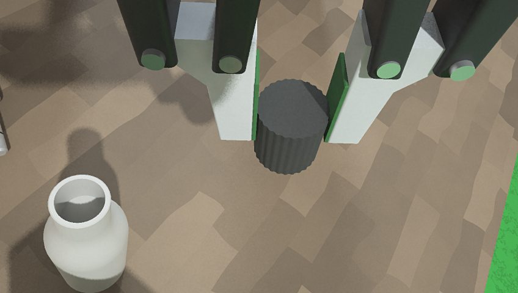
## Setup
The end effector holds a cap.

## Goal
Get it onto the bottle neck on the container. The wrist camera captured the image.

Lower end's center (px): x=285, y=146
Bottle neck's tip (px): x=80, y=200
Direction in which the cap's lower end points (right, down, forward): [-0.05, 0.51, 0.86]
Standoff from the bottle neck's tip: 11.2 mm
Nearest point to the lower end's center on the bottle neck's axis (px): x=76, y=184
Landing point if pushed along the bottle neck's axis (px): x=272, y=162

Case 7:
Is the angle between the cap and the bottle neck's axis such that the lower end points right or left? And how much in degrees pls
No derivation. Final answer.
Right, 16°

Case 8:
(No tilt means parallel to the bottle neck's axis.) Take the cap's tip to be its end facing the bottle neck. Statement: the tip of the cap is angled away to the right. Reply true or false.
true

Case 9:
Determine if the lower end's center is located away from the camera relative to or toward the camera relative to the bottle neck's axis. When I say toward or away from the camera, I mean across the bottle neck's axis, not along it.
Away

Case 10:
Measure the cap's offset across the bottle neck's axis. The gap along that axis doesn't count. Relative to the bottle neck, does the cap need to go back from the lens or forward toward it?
Forward toward the lens, 33.1 mm.
